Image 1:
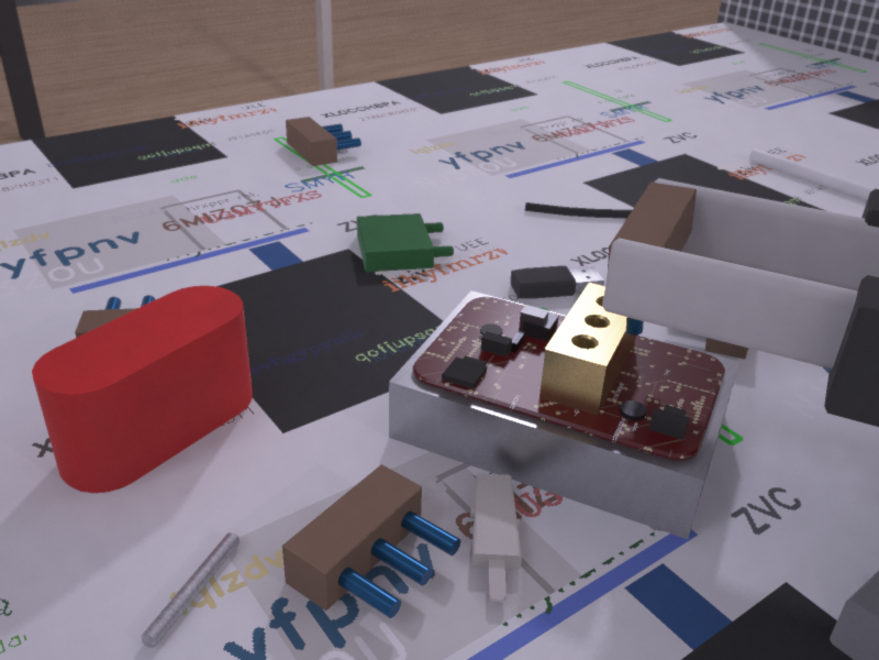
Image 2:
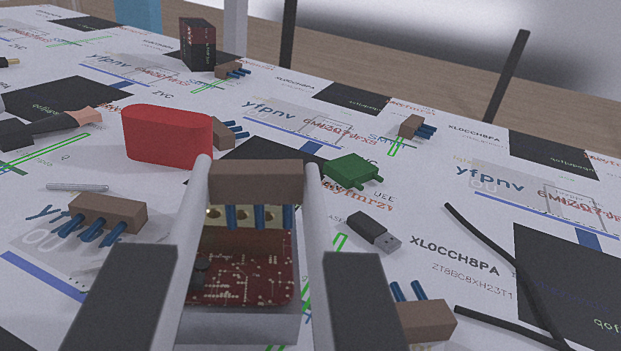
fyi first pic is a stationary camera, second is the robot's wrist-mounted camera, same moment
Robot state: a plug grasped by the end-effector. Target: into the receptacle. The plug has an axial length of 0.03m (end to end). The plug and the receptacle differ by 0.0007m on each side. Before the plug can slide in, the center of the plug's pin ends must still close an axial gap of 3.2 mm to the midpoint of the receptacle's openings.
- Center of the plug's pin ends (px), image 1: [646, 306]
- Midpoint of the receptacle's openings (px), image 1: [597, 321]
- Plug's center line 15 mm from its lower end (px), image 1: [650, 262]
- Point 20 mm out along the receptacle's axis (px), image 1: [607, 258]
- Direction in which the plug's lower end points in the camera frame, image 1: [0.07, 0.80, 0.60]
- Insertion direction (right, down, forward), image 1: [-0.03, 0.84, 0.54]
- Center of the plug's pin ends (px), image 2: [260, 226]
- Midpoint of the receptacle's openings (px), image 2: [240, 214]
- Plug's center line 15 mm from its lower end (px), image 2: [258, 197]
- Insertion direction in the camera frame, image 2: [-0.13, 0.84, 0.53]
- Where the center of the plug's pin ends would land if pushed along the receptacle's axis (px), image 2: [259, 232]
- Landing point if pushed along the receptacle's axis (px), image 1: [644, 316]

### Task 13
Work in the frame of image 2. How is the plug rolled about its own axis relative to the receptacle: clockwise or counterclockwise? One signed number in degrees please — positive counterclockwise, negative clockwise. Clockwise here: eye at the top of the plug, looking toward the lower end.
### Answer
-2

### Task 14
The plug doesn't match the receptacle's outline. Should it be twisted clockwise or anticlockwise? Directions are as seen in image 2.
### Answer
anticlockwise

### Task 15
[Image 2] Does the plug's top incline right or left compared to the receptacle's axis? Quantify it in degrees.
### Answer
Left, 6 degrees

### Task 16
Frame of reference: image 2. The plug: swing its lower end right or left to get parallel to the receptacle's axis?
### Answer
Left

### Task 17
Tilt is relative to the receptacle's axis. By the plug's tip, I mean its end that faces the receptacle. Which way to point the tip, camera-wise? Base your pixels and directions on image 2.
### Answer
Away from the camera.

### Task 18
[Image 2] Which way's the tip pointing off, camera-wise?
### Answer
Toward the camera.

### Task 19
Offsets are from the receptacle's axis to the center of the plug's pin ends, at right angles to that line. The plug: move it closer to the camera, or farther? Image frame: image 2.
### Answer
Farther
